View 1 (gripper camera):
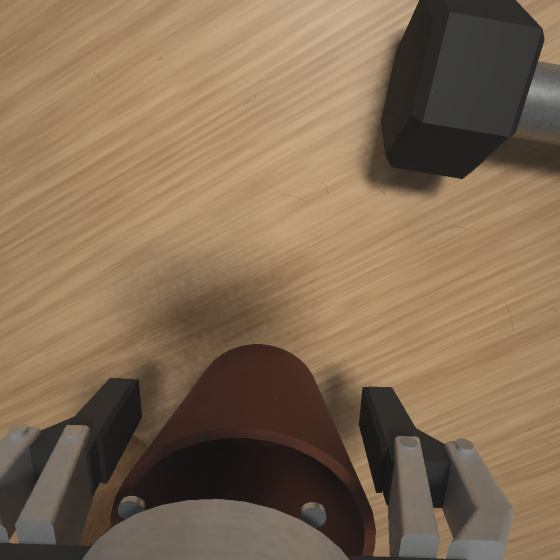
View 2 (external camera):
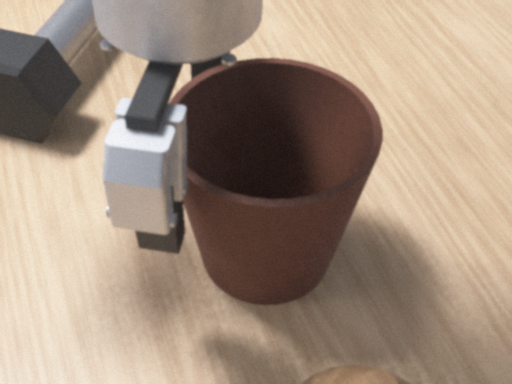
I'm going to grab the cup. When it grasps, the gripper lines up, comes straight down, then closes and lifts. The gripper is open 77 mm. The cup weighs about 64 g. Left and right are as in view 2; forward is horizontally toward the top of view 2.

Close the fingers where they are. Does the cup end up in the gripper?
No
